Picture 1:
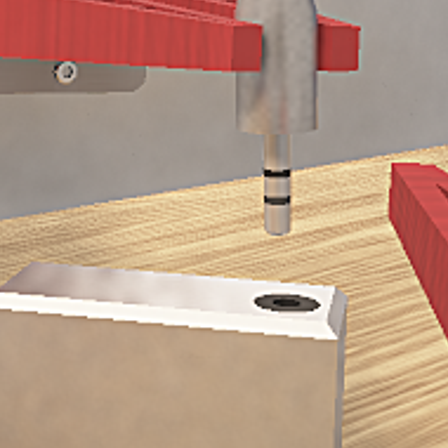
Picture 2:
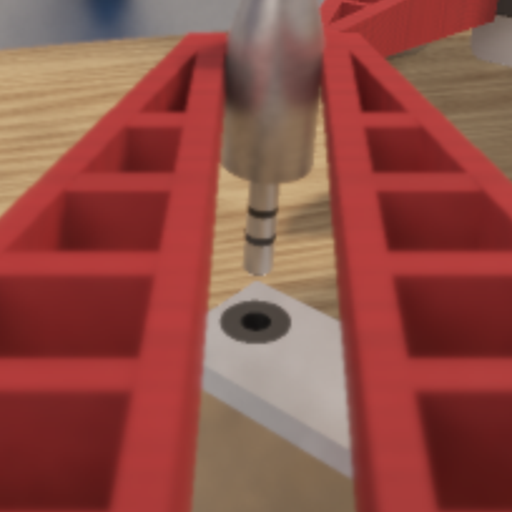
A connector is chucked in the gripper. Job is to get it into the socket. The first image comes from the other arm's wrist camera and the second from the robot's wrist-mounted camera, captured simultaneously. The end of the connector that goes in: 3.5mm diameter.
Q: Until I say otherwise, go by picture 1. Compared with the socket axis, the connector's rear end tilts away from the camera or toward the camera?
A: toward

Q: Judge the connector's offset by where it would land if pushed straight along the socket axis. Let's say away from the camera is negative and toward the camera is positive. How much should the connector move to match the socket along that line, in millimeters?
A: +2.0 mm

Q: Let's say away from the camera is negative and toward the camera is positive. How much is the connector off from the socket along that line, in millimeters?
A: -2.0 mm

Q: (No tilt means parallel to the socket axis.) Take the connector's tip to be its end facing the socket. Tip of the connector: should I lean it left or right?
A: Left.

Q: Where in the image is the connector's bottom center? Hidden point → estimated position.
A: (277, 233)

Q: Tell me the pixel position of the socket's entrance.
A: (286, 303)

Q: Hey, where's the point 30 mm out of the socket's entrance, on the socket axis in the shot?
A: (294, 72)

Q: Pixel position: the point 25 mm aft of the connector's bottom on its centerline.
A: (275, 42)

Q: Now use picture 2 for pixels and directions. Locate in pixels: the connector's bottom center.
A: (257, 270)

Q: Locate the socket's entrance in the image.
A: (255, 321)

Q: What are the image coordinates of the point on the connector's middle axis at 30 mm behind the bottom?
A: (277, 26)

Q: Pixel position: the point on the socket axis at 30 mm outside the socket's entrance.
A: (260, 91)

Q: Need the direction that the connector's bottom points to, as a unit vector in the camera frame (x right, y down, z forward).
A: [-0.08, 0.95, 0.31]

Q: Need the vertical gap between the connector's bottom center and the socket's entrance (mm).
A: 8.7 mm

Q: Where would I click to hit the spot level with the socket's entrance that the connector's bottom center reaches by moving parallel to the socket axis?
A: (256, 334)

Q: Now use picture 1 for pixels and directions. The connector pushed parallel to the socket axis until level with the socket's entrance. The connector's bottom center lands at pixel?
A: (275, 298)
